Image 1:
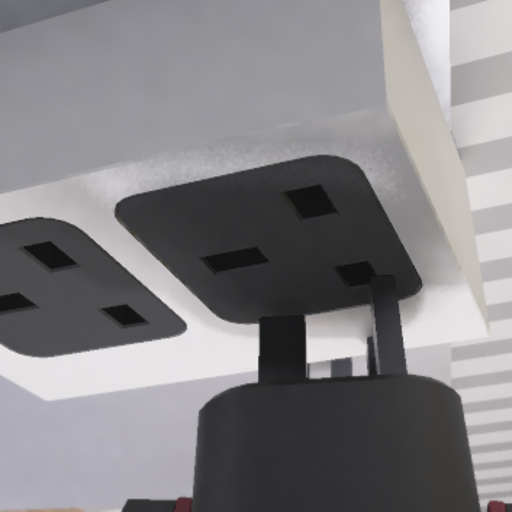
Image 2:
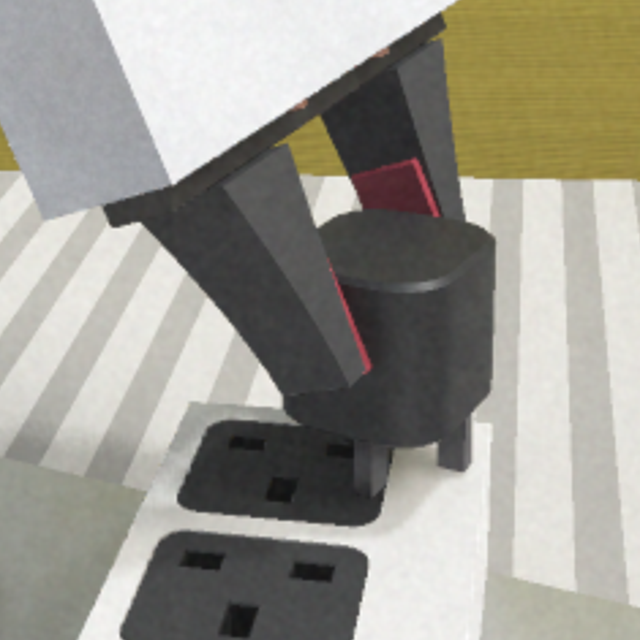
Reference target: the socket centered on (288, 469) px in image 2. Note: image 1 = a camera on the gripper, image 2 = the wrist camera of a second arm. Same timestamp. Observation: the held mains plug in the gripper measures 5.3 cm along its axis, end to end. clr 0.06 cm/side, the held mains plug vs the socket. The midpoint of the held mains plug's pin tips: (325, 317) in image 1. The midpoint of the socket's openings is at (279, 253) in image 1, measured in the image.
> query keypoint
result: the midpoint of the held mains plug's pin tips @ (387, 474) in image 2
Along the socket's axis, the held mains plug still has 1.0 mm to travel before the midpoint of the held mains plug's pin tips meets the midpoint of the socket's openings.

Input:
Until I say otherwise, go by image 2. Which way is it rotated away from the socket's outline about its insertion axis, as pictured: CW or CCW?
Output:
CW
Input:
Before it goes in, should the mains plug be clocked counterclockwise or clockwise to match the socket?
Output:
counterclockwise
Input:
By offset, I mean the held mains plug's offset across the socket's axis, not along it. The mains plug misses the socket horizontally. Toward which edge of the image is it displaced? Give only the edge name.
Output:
right
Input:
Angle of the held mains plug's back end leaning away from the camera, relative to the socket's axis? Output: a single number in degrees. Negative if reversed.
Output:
+3
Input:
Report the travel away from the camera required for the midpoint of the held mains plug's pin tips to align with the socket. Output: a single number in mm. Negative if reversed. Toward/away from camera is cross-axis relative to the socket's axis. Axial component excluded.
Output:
+3.5
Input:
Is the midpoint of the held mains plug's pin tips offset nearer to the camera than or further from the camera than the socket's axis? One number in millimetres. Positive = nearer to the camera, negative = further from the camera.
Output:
+3.5
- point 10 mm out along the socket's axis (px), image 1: (275, 313)
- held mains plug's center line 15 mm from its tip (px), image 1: (329, 403)
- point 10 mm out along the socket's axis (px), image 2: (286, 430)
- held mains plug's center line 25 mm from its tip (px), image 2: (387, 368)
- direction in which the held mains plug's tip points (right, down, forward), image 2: [0.07, 0.93, 0.37]
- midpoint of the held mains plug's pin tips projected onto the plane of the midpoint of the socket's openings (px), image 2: (387, 478)
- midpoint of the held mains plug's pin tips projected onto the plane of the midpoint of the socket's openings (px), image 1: (325, 312)
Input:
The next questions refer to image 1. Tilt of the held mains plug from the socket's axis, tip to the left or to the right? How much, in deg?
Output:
3° left
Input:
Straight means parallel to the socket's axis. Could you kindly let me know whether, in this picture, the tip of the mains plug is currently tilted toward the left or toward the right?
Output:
The tip is tilted toward the left.
